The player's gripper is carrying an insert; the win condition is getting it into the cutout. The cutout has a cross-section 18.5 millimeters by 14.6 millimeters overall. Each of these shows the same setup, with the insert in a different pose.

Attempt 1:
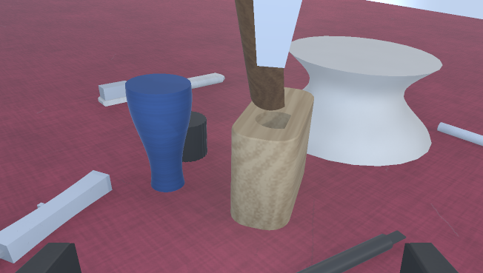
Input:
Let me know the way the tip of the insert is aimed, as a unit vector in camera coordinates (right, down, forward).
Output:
[0.07, 0.44, 0.89]

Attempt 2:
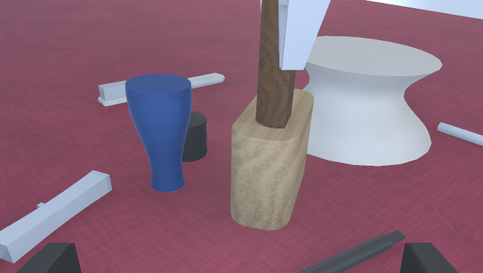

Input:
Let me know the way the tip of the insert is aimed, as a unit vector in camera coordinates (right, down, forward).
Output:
[-0.06, 0.84, 0.54]
